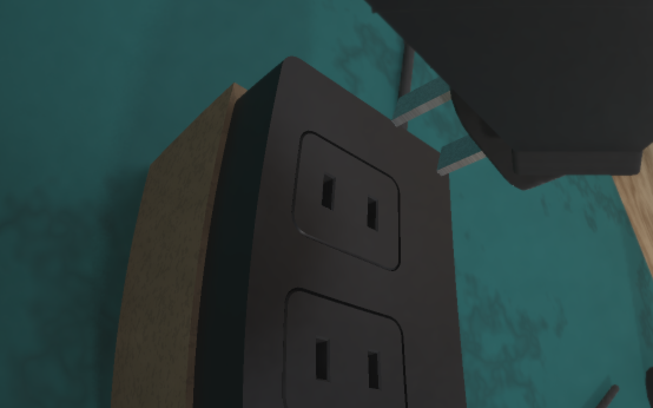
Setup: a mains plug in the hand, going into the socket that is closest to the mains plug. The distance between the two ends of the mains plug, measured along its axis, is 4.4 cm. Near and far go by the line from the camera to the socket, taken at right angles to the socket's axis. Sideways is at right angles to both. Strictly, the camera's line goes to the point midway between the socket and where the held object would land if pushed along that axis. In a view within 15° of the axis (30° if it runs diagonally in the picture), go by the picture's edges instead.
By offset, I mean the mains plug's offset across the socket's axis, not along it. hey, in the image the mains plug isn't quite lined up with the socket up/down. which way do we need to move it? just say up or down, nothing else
down
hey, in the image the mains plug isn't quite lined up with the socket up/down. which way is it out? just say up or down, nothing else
up
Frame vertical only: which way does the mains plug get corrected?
Toward the bottom
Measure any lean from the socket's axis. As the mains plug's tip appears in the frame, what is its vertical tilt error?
Tip tilted up
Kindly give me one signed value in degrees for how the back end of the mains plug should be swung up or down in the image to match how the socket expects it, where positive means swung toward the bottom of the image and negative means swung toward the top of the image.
-2°
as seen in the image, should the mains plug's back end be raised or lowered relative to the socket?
it should be raised.
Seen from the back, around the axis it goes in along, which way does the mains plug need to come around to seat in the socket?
Counterclockwise
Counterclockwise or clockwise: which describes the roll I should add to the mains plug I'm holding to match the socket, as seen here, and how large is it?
Counterclockwise, 17°.
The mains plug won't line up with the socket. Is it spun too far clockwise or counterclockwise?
It's spun 17° too far clockwise.
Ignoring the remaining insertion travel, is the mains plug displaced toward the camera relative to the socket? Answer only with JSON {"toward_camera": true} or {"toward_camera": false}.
{"toward_camera": true}
